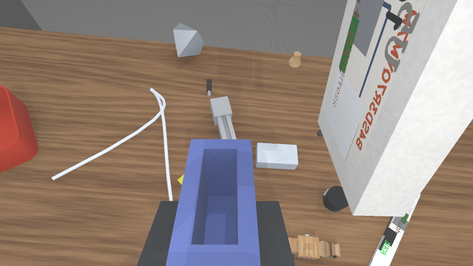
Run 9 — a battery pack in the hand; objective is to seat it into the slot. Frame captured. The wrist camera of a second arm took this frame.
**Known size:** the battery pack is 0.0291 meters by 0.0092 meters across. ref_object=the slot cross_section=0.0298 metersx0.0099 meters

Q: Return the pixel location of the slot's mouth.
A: (218, 188)
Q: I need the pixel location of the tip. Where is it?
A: (352, 160)
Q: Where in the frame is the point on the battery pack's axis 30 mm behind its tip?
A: (407, 20)
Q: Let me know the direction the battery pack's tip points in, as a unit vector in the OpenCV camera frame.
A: [0.00, 0.78, 0.62]
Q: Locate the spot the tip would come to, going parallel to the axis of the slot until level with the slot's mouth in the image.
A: (338, 191)
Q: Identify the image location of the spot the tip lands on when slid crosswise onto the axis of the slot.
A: (216, 156)
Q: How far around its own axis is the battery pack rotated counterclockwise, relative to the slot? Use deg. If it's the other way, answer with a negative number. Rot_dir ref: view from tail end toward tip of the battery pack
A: -2
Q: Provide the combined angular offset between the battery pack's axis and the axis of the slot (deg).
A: 1 degree
